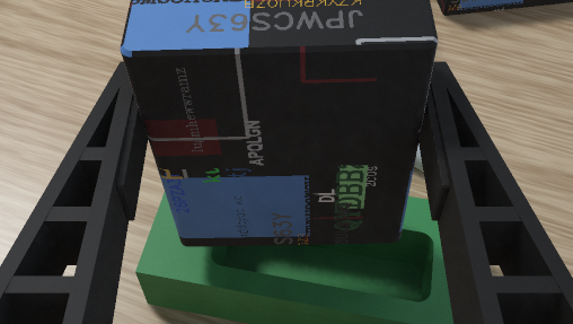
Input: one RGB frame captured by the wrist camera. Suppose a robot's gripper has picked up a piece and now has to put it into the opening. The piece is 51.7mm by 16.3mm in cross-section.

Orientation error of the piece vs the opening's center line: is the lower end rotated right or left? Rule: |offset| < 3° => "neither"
neither
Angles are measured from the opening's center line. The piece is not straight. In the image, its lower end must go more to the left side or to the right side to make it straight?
left
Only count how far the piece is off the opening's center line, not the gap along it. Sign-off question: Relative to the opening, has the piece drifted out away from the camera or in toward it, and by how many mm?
Out away from the camera, 3.0 mm
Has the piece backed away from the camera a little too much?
Yes
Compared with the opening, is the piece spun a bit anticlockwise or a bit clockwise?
anticlockwise
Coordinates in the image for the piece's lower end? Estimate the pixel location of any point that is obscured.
(289, 215)
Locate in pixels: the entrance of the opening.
(322, 248)
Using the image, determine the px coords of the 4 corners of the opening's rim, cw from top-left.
(226, 198), (434, 234), (430, 304), (208, 263)
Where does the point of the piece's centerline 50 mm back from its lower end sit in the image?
(281, 75)
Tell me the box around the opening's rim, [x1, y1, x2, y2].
[208, 198, 434, 304]
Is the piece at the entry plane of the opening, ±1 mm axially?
No
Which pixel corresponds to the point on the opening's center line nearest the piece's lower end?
(324, 228)
